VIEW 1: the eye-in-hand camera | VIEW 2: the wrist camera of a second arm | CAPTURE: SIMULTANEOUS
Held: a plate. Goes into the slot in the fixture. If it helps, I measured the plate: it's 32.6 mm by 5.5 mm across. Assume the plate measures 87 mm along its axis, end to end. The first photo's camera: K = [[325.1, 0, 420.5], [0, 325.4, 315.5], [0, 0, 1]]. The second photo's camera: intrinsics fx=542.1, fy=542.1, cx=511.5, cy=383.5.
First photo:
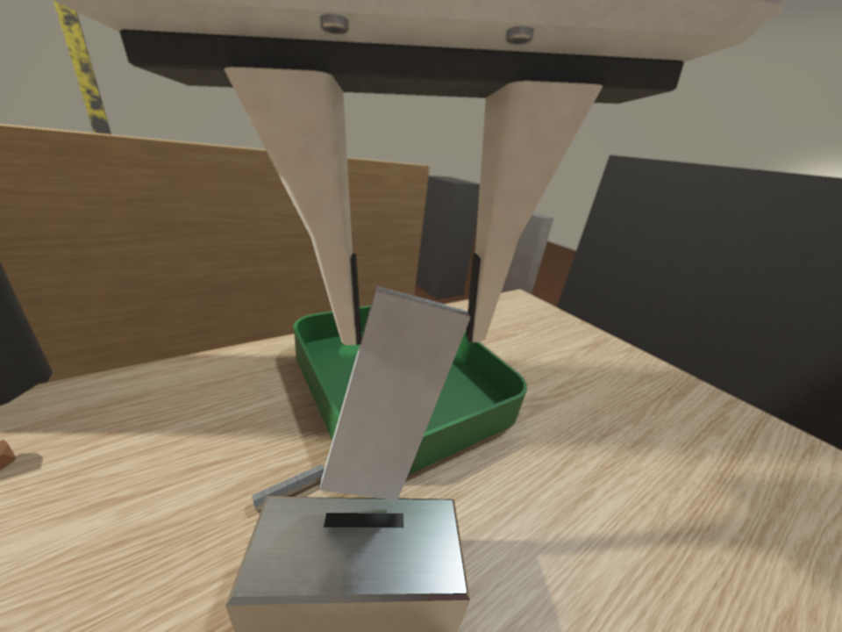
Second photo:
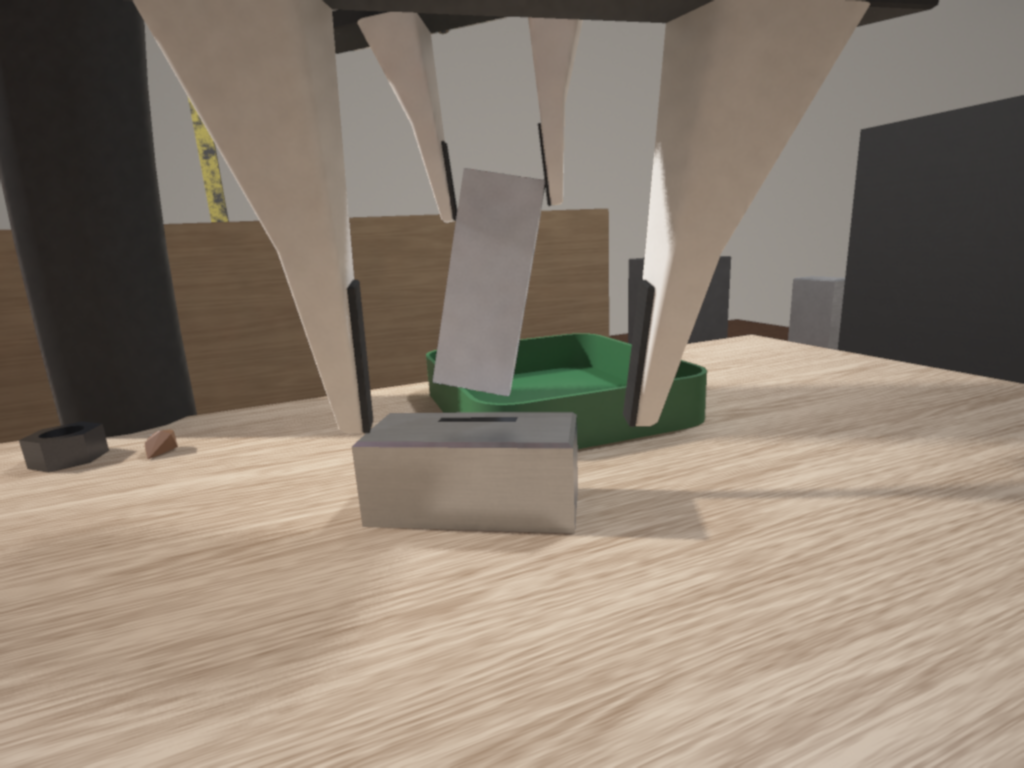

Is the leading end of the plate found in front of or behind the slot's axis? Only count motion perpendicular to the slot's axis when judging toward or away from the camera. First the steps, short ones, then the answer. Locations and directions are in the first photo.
The first photo: tip at (359, 490), slot at (364, 520)
The second photo: tip at (471, 388), slot at (477, 419)
Let g be the gap along the axis, d the offset away from the first photo's camera, and s the offset to the right in the first photo
s ≈ -2.7 mm
In the first photo it looks 10.7 mm out along the axis: 0.5 g + 0.87 d + 0.01 s = 10.7
In the second photo it looks 13.4 mm out along the axis: 0.95 g + 0.31 d - 0.06 s = 13.4
Solving: g = 12.2 mm, d = 5.3 mm
So: Behind

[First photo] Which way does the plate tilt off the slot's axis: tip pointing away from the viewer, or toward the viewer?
Toward

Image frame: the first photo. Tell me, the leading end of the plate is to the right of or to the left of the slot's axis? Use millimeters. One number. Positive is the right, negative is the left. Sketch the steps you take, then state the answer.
Tip at (359, 490), slot at (364, 520)
Gap along the axis ≈ 12.2 mm
Pushed straight in, it lands at (358, 507)
Its miss has a component of 6.5 px to the left
Scale that way ≈ 2.36 px/mm
Offset = 6.5 / 2.36 = 2.8 mm
So: -2.8

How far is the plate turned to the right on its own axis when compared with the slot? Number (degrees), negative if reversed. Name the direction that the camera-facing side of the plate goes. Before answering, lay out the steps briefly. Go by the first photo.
Across its tip, its midline runs from (320, 484) to (397, 495)
Matched to the slot, that would run from (320, 484) to (397, 496)
So it's rolled about 1° to the right
So: 1
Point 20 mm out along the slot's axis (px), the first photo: (366, 490)
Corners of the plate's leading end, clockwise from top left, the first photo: (321, 479), (396, 489), (397, 501), (319, 490)
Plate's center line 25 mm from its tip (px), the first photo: (375, 444)
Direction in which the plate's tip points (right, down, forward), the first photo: [-0.31, 0.90, 0.32]
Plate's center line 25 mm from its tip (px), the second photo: (480, 329)
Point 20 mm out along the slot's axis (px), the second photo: (474, 373)
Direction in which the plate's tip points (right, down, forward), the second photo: [-0.17, 0.97, 0.17]
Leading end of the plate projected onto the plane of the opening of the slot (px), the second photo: (473, 415)
